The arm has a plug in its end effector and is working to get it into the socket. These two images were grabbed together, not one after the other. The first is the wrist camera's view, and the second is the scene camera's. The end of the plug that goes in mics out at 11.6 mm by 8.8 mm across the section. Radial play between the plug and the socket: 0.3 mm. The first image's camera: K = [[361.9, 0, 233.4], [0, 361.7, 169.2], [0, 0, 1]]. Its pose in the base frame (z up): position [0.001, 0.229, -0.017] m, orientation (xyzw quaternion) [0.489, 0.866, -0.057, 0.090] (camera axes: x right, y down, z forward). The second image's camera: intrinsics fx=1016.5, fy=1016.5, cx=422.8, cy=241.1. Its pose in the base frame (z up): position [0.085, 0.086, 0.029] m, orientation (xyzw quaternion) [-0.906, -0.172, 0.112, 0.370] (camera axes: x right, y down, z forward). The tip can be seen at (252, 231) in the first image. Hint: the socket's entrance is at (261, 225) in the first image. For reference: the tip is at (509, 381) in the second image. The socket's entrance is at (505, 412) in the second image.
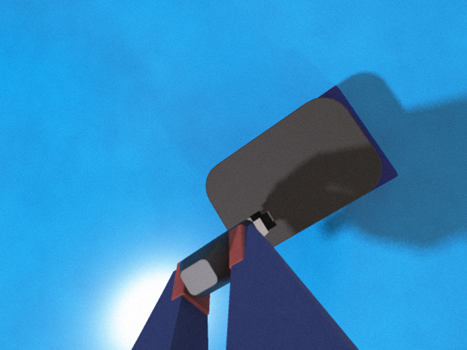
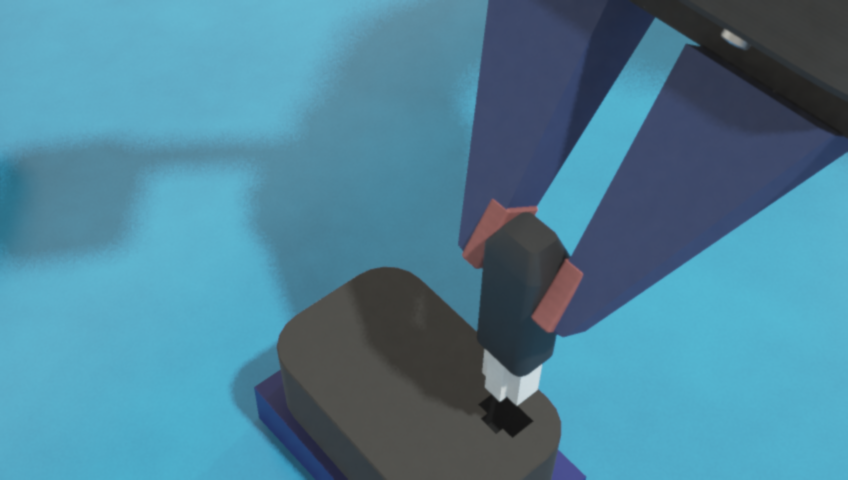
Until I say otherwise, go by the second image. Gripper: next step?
It's lined up and straight, so slide it straight in.
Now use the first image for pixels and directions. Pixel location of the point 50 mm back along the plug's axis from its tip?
(204, 272)
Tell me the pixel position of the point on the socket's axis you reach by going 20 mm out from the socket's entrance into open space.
(248, 235)
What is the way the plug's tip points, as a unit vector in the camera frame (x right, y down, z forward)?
[0.31, -0.06, 0.95]
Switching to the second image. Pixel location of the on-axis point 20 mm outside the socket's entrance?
(511, 367)
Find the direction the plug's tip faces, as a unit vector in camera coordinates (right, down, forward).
[-0.01, 0.64, 0.77]
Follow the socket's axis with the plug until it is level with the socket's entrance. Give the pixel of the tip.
(505, 412)
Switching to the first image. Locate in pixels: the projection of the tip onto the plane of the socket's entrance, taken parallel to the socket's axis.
(261, 224)
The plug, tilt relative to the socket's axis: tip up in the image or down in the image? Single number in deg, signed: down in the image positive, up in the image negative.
0
